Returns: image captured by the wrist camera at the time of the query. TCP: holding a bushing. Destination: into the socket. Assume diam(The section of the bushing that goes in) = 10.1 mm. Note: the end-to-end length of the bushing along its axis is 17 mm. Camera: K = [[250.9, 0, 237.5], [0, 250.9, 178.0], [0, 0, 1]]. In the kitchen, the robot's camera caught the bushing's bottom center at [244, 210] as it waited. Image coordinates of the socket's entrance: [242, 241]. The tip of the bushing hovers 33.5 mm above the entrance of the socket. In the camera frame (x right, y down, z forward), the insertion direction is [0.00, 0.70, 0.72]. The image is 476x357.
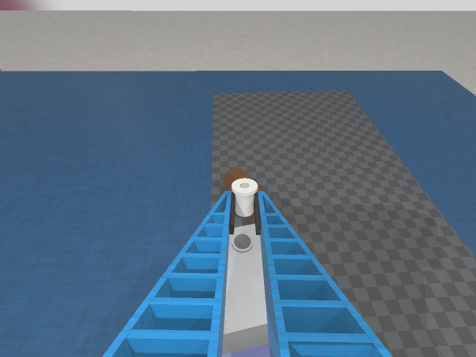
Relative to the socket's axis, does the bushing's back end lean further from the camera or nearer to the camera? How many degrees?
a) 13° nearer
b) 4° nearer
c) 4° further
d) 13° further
d
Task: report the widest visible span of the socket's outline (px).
17 px
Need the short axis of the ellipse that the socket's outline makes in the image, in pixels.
15 px
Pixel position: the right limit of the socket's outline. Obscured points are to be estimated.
[250, 241]
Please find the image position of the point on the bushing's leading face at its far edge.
[244, 205]
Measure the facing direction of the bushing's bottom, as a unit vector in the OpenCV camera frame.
[0.01, 0.84, 0.55]
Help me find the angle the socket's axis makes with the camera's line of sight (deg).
30°
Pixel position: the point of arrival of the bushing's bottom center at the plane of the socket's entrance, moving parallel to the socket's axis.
[243, 241]
